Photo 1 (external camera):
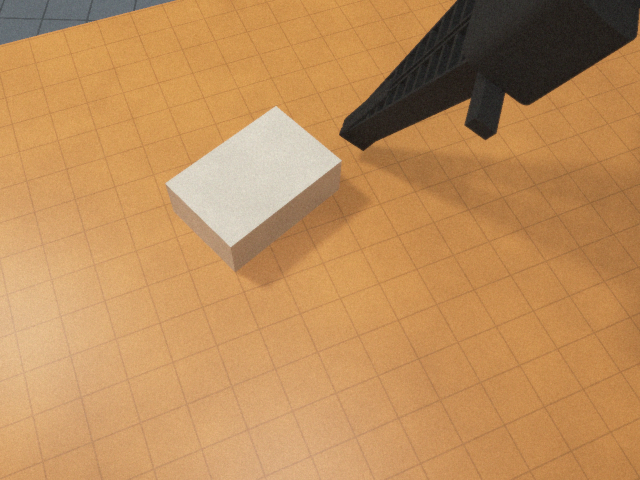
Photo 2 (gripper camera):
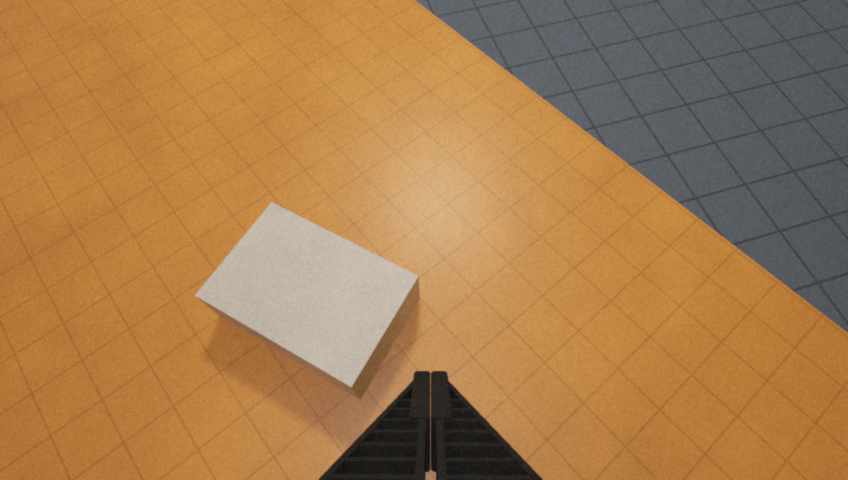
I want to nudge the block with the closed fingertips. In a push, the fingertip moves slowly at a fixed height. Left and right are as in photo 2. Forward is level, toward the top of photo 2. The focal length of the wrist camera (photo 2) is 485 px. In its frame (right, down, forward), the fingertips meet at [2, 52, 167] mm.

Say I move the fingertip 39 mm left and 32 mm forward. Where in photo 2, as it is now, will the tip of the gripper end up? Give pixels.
[327, 305]

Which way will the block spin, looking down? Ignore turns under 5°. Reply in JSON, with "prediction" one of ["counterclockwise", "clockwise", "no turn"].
{"prediction": "no turn"}
